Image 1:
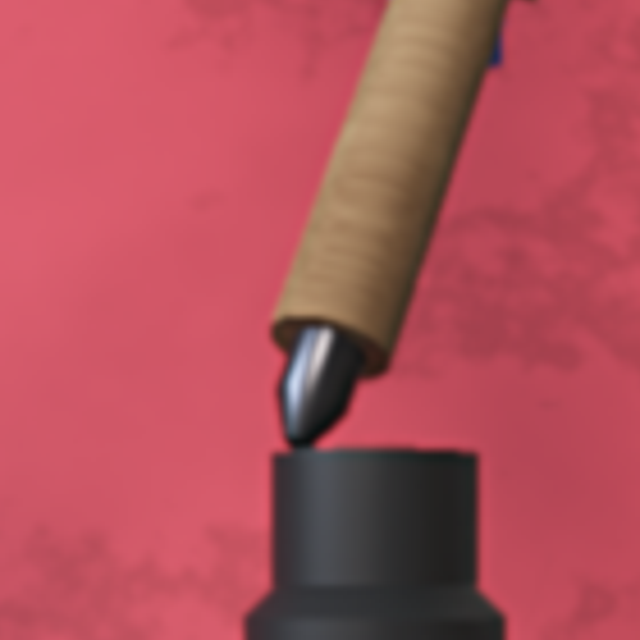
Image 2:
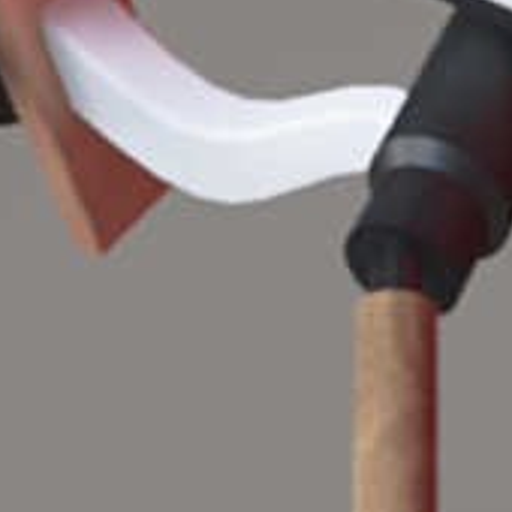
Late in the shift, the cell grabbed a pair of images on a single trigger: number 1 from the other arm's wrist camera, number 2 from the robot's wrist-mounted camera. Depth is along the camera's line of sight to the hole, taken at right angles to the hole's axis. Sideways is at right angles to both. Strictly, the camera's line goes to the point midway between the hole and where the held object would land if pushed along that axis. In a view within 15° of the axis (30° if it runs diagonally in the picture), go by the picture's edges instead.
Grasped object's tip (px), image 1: [297, 444]
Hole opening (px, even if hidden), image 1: [374, 453]
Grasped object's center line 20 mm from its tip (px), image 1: [399, 148]
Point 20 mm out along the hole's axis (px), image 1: [374, 92]
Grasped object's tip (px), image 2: [397, 242]
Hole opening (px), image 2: [401, 272]
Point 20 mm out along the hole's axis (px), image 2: [310, 447]
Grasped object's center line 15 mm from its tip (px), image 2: [396, 409]
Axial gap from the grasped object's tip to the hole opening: 0.5 mm
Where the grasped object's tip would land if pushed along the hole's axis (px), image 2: [399, 238]
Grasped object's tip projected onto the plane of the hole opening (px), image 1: [297, 453]

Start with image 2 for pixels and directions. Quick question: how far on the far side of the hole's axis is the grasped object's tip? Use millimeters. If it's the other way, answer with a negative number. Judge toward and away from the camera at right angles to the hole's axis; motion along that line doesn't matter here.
-3.9

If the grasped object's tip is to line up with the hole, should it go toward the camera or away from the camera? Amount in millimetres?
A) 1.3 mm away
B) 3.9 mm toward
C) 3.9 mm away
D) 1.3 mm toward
C

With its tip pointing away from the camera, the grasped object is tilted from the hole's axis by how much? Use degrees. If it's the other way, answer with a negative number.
-7.1

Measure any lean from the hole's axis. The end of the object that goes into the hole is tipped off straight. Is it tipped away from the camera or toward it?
toward

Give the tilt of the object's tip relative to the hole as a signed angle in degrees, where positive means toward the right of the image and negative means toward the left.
-25.2°

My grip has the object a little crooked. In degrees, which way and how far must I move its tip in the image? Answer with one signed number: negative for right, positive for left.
-25.2°

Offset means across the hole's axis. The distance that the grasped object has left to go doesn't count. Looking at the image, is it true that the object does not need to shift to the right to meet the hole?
No

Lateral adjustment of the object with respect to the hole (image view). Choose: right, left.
Right
